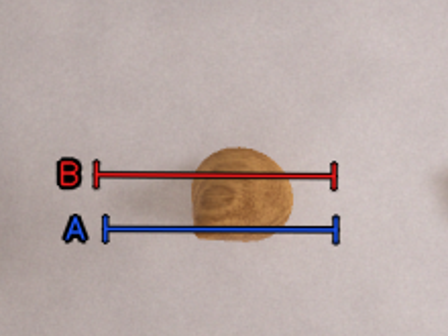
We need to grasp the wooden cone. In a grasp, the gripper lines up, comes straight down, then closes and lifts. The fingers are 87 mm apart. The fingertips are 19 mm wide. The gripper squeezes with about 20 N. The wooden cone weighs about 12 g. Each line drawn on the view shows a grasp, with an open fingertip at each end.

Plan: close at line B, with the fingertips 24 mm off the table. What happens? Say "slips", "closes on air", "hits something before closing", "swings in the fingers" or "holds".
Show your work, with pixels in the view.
Open fingertips: (96, 174) and (334, 176)
Way in: clear.
The fingers overlap it by 6 mm from their tips.
They meet a corner or a slope.
That's too steep for friction to hold.
Answer: slips
